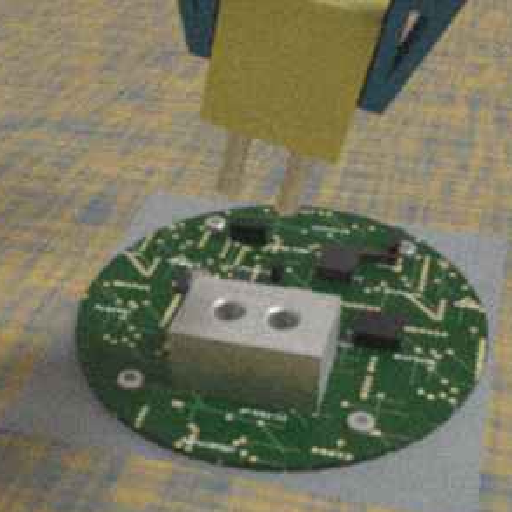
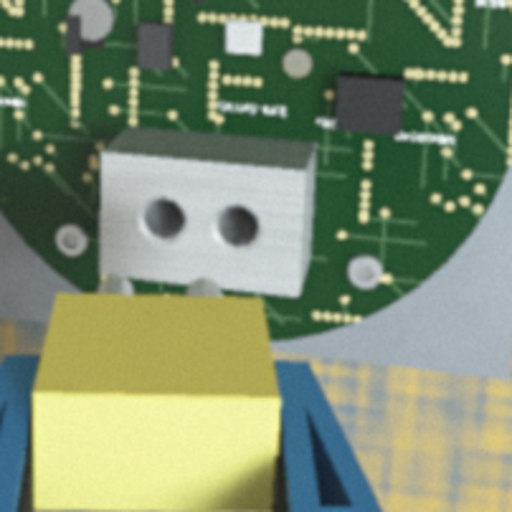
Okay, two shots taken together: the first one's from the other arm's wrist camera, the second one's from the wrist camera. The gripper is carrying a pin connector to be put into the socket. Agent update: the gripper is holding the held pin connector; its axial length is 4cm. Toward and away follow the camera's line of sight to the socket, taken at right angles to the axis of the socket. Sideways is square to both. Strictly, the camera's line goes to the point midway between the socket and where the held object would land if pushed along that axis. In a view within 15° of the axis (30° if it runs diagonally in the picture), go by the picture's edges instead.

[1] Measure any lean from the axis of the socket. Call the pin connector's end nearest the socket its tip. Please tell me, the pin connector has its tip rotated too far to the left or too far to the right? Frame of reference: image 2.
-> Too far to the left.

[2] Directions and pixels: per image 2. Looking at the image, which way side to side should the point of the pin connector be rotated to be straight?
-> Right
